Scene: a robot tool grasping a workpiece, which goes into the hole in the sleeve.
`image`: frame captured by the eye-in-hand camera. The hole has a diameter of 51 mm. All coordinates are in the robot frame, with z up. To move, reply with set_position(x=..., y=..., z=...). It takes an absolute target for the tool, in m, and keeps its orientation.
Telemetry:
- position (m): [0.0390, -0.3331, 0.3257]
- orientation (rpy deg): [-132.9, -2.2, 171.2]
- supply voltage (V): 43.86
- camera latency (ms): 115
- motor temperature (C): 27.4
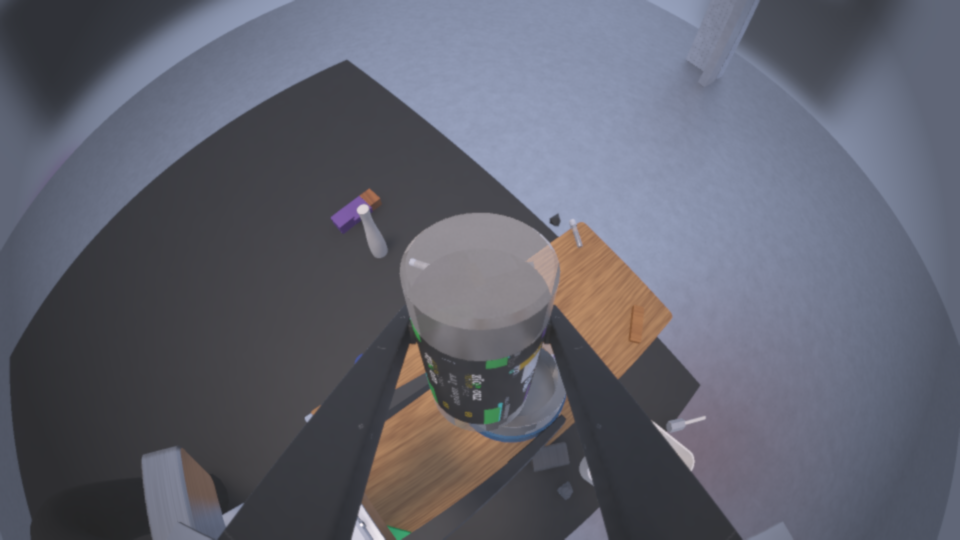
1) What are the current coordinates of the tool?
[0.0390, -0.3331, 0.3257]
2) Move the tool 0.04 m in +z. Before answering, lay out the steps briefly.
Now at [0.0390, -0.3331, 0.3257]
Move by [0.0000, 0.0000, 0.0400]
x: 0.0390 + 0.0000 = 0.0390
y: -0.3331 + 0.0000 = -0.3331
z: 0.3257 + 0.0400 = 0.3657
Answer: set_position(x=0.0390, y=-0.3331, z=0.3657)
